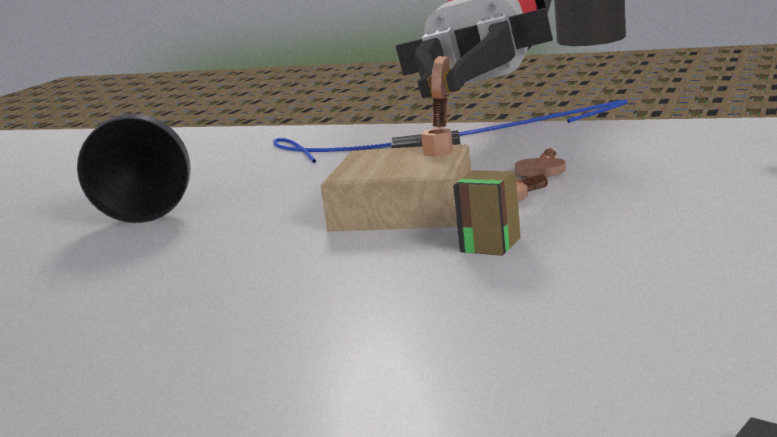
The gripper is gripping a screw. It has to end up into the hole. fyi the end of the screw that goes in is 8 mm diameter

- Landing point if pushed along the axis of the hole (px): (439,131)
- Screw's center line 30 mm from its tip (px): (441,69)
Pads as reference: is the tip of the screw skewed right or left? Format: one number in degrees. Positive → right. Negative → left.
-16
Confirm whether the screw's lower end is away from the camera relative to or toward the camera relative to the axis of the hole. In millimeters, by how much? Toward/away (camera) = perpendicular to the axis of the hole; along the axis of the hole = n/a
Hard to tell from this view: somewhere between 7 mm toward and 3 mm away. A closer look or another angle would help.
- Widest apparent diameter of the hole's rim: 16 px
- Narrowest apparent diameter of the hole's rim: 4 px
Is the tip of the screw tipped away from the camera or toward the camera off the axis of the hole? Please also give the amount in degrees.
Away, 1°
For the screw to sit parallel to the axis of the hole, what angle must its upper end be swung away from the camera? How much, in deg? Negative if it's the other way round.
1
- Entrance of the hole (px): (436,131)
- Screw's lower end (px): (439,125)
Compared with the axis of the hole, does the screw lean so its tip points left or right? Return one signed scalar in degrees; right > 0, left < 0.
-7
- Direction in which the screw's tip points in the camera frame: [-0.01, 0.94, 0.34]
